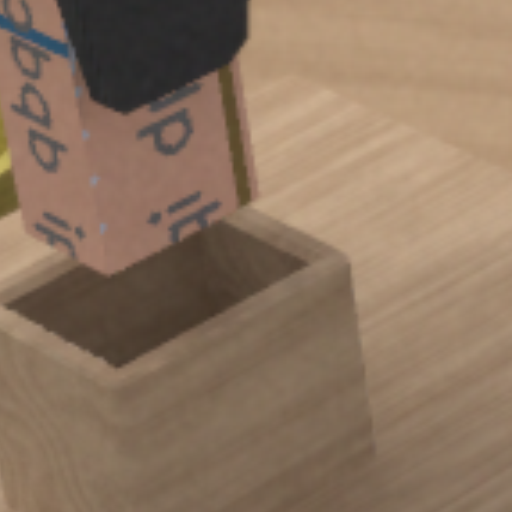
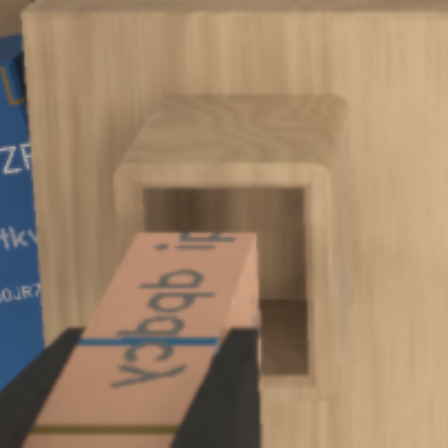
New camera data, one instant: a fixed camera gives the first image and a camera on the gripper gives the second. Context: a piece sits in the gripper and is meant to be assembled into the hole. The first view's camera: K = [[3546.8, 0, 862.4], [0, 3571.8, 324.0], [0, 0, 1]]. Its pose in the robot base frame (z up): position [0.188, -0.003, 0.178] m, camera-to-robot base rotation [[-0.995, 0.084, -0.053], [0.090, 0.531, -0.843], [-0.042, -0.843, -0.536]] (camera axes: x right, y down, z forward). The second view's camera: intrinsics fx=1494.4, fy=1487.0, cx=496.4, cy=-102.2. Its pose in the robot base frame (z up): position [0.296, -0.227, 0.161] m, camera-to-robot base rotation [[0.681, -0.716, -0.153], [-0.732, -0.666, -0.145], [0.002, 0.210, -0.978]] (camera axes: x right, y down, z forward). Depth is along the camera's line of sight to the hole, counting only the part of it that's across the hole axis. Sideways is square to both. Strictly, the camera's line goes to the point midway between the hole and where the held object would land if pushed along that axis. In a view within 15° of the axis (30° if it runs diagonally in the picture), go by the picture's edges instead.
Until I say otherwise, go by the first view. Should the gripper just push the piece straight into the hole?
Yes. It's lined up and straight, so push it straight in.
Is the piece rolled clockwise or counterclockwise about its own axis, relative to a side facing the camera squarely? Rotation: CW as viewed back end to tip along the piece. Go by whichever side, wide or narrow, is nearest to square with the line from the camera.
counterclockwise
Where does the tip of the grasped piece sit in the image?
[143, 216]
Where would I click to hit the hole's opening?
[157, 277]
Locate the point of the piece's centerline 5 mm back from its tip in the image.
[133, 161]
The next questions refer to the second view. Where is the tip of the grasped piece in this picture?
[200, 309]
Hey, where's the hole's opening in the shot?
[225, 286]
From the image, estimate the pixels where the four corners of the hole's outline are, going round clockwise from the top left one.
[140, 190], [302, 190], [308, 380], [150, 380]
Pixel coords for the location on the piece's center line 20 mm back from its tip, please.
[152, 432]
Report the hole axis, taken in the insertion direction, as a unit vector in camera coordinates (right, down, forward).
[0.00, -0.21, 0.98]
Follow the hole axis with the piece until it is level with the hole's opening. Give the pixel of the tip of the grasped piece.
[213, 276]
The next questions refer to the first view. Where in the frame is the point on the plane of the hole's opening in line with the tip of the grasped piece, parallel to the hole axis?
[155, 287]
